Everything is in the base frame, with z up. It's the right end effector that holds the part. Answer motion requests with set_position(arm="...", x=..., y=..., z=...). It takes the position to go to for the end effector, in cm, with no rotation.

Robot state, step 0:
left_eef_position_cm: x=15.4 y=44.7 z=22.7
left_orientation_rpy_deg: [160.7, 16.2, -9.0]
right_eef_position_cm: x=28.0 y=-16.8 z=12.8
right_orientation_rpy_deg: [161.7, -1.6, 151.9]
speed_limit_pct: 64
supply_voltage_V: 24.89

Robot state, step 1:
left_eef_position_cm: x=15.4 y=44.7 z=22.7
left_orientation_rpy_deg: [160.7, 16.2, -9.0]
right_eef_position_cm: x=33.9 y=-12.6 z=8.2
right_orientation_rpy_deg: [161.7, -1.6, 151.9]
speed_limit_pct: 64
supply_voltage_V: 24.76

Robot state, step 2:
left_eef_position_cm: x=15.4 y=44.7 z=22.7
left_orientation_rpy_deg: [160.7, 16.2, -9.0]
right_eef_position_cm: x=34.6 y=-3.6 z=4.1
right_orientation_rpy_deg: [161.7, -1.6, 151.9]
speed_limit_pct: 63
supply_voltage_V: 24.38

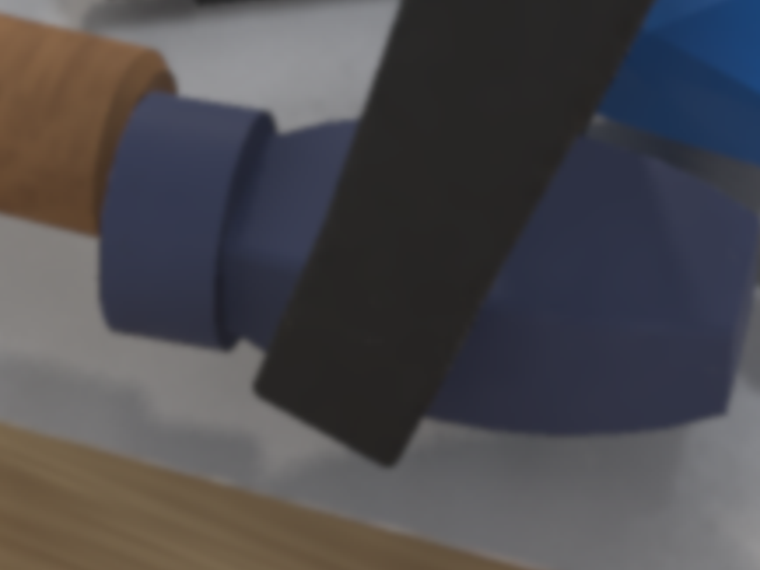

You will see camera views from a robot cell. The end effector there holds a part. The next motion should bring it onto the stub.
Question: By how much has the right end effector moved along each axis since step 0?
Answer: x=6.6 y=13.2 z=-8.7
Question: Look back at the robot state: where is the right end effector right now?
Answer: x=34.6 y=-3.6 z=4.1
